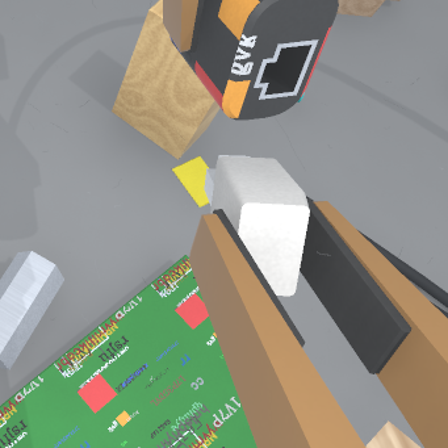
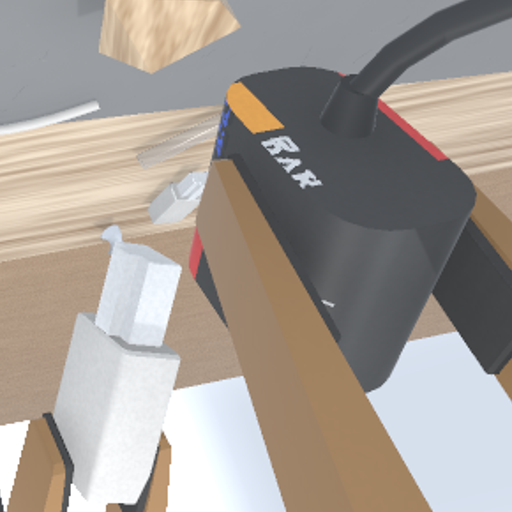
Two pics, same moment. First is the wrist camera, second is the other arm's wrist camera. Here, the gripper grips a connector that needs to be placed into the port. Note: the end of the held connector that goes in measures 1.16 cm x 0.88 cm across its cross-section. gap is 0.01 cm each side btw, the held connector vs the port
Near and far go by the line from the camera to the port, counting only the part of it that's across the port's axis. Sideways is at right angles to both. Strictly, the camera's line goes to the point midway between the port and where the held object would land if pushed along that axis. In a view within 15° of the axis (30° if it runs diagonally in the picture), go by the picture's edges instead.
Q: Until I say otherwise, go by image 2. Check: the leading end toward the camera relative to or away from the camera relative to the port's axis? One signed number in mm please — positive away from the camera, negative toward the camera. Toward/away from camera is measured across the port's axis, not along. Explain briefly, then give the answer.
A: Image 2: leading end at [148, 252], port at [287, 296]
Image 1: leading end at [230, 179], port at [287, 70]
Let g be the gap along the axis, d the offset away from image 2's camera, and s the offset to the right in image 2
s ≈ -22.3 mm
In image 2 it looks 1.0 mm out along the axis: 0.71 g - 0.7 d - 0.08 s = 1.0
In image 1 it looks 11.4 mm out along the axis: 0.72 g + 0.68 d + 0.1 s = 11.4
Solving: g = 9.1 mm, d = 10.4 mm
=> 10.4

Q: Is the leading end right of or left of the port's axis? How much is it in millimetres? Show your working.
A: Leading end at [148, 252], port at [287, 296]
Gap along the axis ≈ 9.2 mm
Pushed straight in, it lands at [155, 214]
Its miss has a component of 147.8 px left
Scale that way ≈ 6.64 px/mm
Offset = 147.8 / 6.64 = 22.3 mm
=> Left, 22.3 mm

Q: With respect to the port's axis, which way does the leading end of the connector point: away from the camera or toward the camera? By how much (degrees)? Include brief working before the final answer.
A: Leading end at [148, 252]
30 mm back along its center line: [108, 409]
If it were straight, that would be at [128, 359]
The difference has a component of 69.5 px toward the camera
At about 4.27 px/mm, that's 69.5 / 4.27 = 16.3 mm
Its rear end leans asin(16.3 / 30) = 33° that way, so its leading end points away from the camera
=> Away, 33°
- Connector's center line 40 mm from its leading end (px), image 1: [264, 243]
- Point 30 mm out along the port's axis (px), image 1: [368, 157]
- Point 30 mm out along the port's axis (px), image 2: [247, 412]
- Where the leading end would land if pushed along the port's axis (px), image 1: [213, 154]

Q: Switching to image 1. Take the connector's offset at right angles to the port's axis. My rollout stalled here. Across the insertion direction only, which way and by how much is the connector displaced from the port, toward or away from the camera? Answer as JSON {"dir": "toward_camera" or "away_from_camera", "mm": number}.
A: {"dir": "away_from_camera", "mm": 9.2}

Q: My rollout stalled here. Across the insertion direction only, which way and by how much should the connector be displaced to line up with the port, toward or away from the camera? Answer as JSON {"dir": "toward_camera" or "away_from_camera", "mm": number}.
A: {"dir": "toward_camera", "mm": 9.2}
